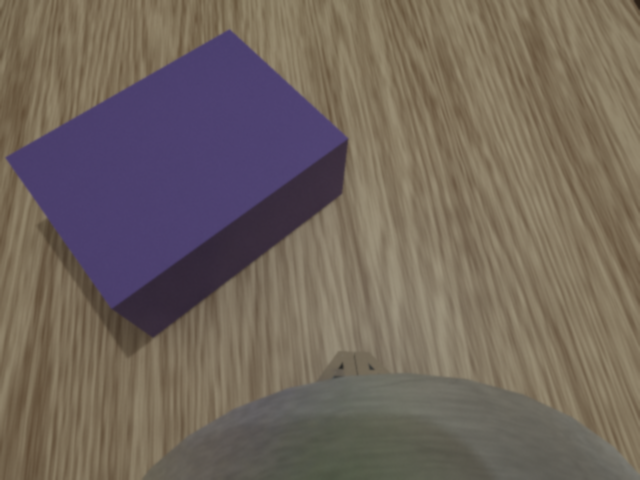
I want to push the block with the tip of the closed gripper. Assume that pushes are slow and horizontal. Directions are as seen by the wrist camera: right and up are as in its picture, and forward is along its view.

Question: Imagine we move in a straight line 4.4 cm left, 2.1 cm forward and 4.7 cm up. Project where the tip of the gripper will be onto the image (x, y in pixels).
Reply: (207, 197)

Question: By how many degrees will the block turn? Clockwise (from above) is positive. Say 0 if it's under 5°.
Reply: 0

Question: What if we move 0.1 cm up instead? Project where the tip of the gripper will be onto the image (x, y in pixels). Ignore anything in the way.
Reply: (352, 360)

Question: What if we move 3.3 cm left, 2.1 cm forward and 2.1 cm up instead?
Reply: (243, 280)
